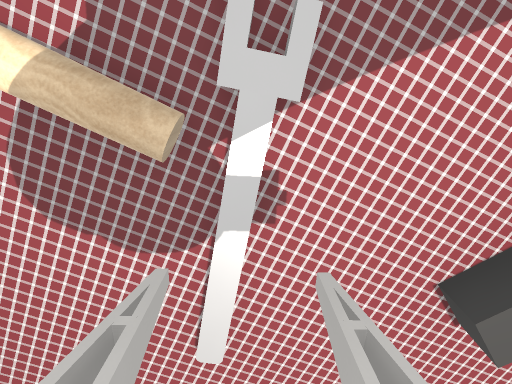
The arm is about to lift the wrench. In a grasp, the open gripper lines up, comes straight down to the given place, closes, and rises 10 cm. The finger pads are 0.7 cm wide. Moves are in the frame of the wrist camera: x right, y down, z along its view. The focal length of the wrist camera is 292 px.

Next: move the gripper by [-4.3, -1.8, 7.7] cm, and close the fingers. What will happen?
A finger hits the wrench on the way in.

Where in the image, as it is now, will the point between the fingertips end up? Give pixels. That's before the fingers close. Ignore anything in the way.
[182, 215]
